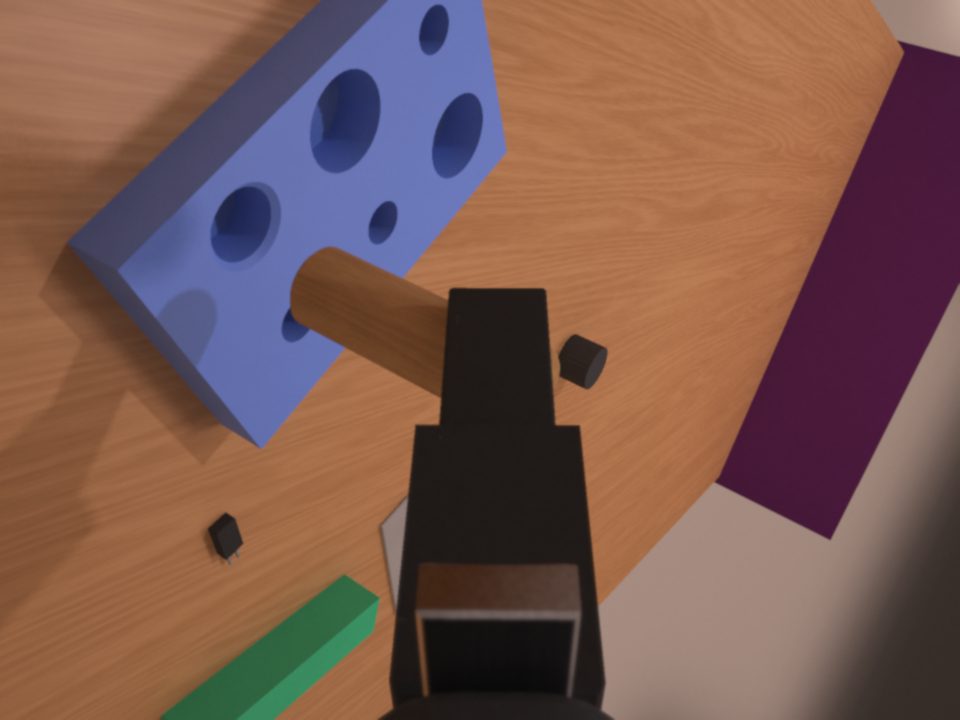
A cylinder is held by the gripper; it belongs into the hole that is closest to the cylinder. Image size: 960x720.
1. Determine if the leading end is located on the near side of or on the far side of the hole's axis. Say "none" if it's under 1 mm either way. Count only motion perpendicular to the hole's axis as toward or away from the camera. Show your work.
Leading end at (316, 284), hole at (246, 227)
Gap along the axis ≈ 29.0 mm
Pushed straight in, it lands at (227, 240)
Its miss has a component of 11.7 px to the near side
Scale that way ≈ 2.79 px/mm
Offset = 11.7 / 2.79 = 4.2 mm
Answer: Near side
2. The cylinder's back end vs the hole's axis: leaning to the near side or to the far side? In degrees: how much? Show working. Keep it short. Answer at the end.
If it were straight, the cylinder would be seen about 55° from end-on
It's seen about 55° from end-on
Its back end leans 55 - 55 = 0°
Answer: 0 degrees
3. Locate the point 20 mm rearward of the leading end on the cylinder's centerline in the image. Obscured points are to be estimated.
(383, 317)
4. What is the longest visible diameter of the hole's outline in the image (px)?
81
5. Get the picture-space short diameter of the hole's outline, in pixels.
55
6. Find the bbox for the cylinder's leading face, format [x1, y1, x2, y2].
[289, 249, 340, 318]
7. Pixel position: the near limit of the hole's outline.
(221, 214)
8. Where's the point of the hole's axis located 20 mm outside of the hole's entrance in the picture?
(306, 256)
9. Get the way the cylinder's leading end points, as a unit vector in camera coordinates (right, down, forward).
[-0.82, -0.41, 0.40]
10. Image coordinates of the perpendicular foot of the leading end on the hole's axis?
(334, 270)
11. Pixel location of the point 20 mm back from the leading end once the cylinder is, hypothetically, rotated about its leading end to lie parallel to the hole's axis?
(383, 317)
